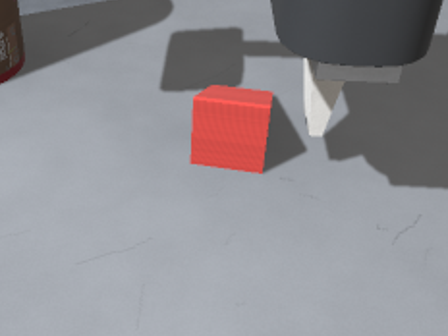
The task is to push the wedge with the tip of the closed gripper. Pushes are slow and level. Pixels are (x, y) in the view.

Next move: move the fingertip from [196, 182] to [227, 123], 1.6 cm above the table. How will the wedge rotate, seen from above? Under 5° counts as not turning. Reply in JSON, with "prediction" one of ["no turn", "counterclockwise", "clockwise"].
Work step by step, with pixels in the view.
In the view, it goes mostly up.
The center of mass is at [234, 117]. Projected to the push's height, it's at [235, 107].
The push's line passes through the center of mass.
Pushing up, through the center of mass, slides it with almost no turn.
Answer: {"prediction": "no turn"}
